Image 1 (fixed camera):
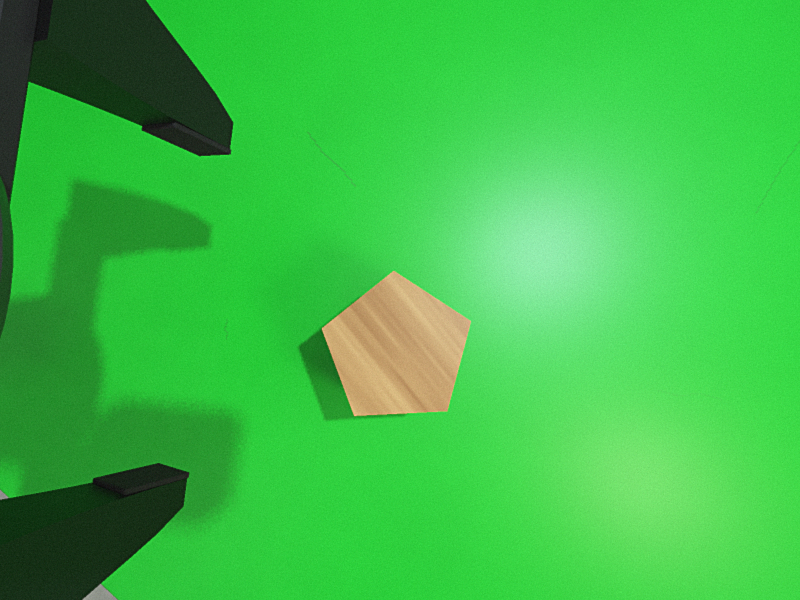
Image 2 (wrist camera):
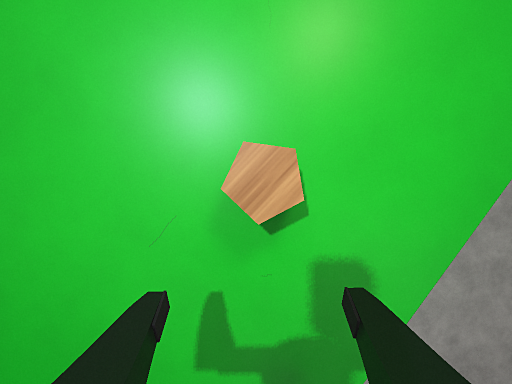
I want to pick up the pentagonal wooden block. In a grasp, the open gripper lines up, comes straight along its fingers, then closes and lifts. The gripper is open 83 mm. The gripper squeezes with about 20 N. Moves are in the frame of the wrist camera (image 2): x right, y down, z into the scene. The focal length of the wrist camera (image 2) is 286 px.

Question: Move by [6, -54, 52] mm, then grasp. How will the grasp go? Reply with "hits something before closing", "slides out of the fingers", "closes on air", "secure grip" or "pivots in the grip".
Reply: secure grip
